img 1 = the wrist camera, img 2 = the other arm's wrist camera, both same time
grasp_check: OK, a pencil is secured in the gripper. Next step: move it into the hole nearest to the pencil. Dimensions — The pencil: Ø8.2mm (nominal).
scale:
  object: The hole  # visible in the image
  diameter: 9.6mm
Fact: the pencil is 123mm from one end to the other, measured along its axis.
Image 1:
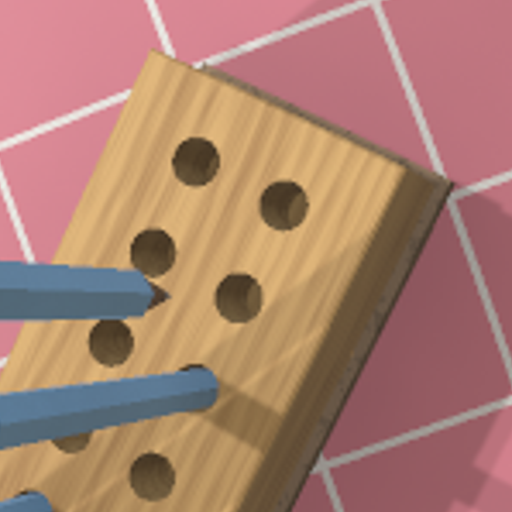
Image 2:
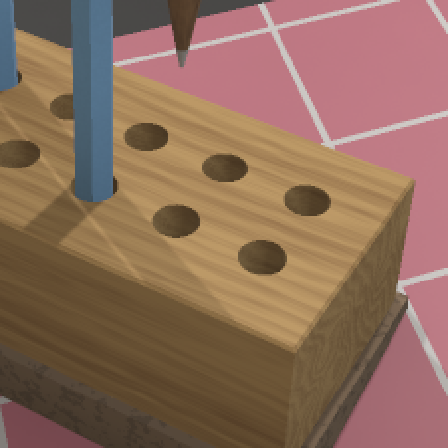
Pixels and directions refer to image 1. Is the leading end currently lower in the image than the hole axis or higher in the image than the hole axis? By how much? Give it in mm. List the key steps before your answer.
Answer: Leading end at (168, 296), hole at (238, 298)
Gap along the axis ≈ 36.7 mm
Pushed straight in, it lands at (235, 298)
Its miss has a component of 0.1 px down in the image
Scale that way ≈ 5.31 px/mm
Offset = 0.1 / 5.31 = 0.0 mm
Final answer: 0.0 mm

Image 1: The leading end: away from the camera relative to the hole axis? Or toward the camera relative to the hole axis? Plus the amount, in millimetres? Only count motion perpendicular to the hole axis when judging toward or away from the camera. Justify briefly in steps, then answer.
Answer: Image 1: leading end at (168, 296), hole at (238, 298)
Image 2: leading end at (182, 66), hole at (176, 220)
Let g be the gap along the axis, d the offset away from image 1's camera, and s the offset downward in image 1
s ≈ 0.0 mm
In image 1 it looks 11.4 mm out along the axis: 0.29 g + 0.96 d = 11.4
In image 2 it looks 27.7 mm out along the axis: 0.74 g + 0.67 d + 0.06 s = 27.7
Solving: g = 36.7 mm, d = 0.8 mm
Final answer: Away, 0.8 mm

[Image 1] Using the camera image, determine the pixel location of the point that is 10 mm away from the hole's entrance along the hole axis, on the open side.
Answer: (222, 297)

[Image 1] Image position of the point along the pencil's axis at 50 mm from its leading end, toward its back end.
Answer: (36, 292)

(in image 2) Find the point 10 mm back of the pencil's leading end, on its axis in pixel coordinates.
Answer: (183, 20)

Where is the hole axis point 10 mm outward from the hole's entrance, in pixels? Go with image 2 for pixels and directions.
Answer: (177, 182)

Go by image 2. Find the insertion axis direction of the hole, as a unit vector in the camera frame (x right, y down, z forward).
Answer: [-0.08, 0.83, 0.56]

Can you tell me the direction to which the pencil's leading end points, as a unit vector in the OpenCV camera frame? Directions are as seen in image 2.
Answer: [-0.08, 0.83, 0.56]

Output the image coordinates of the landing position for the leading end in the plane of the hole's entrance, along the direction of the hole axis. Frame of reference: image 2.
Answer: (176, 218)
